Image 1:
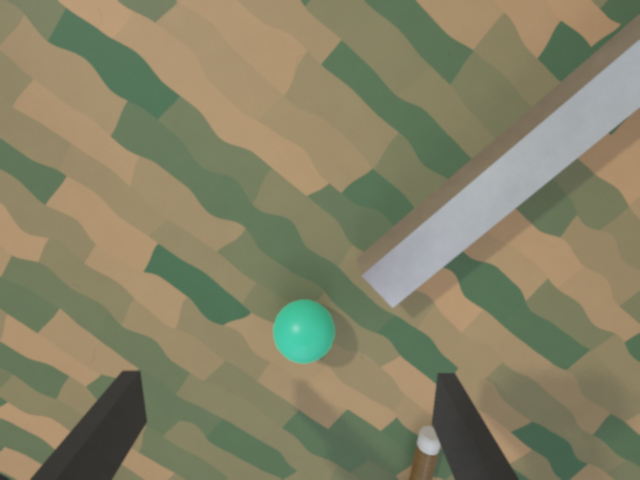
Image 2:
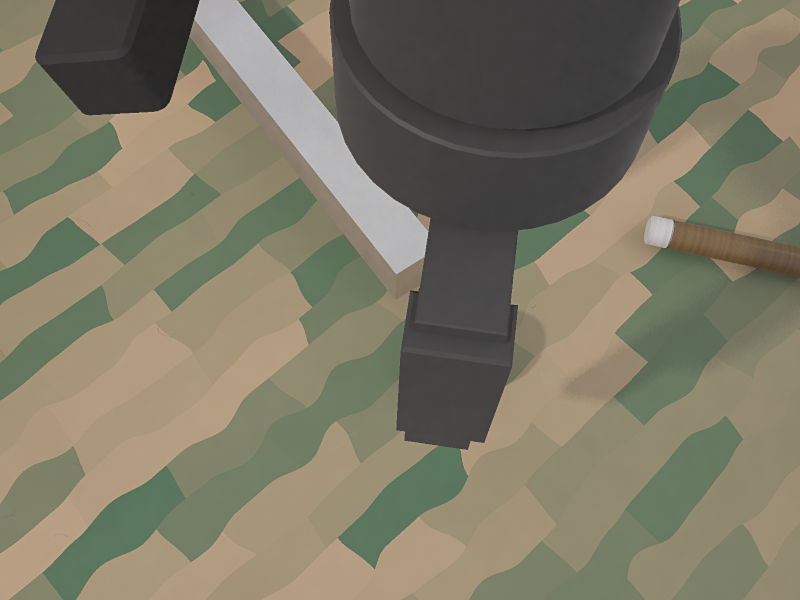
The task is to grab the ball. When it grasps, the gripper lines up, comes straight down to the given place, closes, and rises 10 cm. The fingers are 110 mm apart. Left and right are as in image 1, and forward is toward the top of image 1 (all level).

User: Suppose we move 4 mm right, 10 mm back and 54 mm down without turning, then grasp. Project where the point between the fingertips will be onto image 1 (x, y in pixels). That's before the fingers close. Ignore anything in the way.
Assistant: [305, 341]

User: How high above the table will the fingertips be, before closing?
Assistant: 32 mm

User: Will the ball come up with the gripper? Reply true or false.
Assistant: false
